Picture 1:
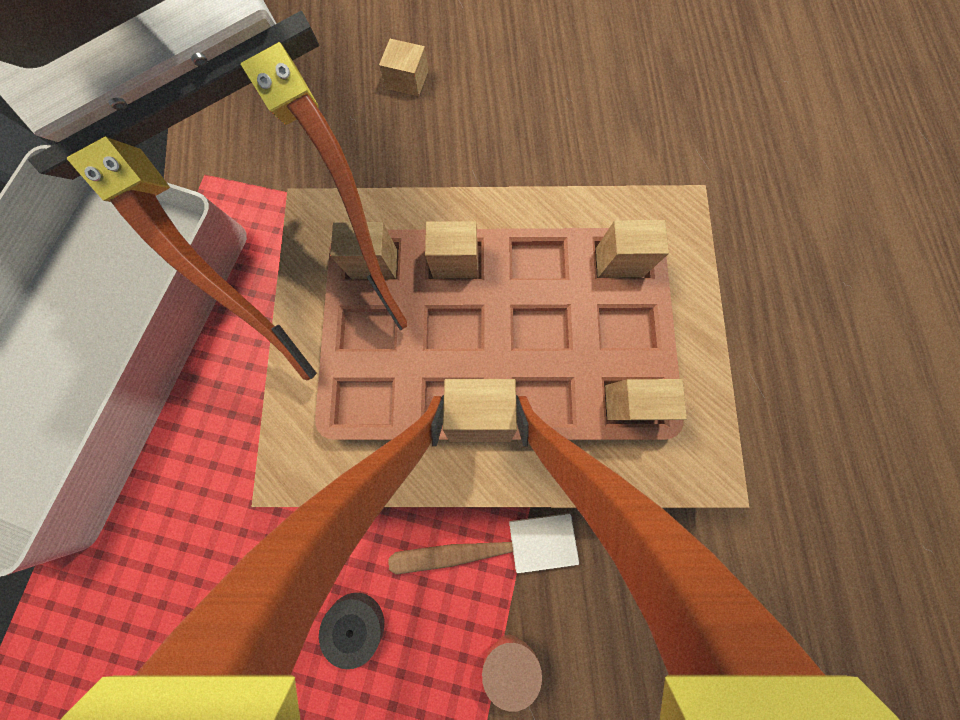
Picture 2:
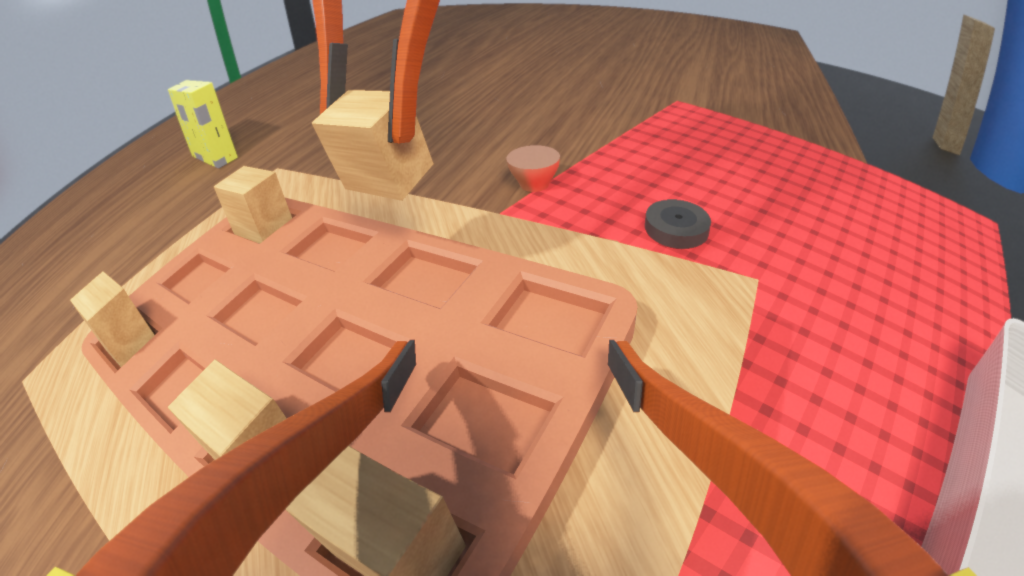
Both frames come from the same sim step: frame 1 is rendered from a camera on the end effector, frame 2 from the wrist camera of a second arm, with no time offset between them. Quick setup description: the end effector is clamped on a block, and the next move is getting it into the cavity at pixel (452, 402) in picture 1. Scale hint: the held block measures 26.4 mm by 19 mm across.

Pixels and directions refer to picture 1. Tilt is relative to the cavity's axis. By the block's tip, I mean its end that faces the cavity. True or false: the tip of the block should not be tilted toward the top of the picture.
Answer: False
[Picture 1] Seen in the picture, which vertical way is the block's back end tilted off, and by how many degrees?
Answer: Up, 11.7°
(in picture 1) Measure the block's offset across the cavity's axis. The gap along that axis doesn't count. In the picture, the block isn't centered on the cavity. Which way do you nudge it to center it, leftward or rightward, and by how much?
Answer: Leftward, 15 mm
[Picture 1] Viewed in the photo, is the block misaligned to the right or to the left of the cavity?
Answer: Right
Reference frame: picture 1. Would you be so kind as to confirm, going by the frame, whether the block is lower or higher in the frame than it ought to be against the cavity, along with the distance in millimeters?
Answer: Lower, 10 mm
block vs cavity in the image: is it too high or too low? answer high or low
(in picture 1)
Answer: low
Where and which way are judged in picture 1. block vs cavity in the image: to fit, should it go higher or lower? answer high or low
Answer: high
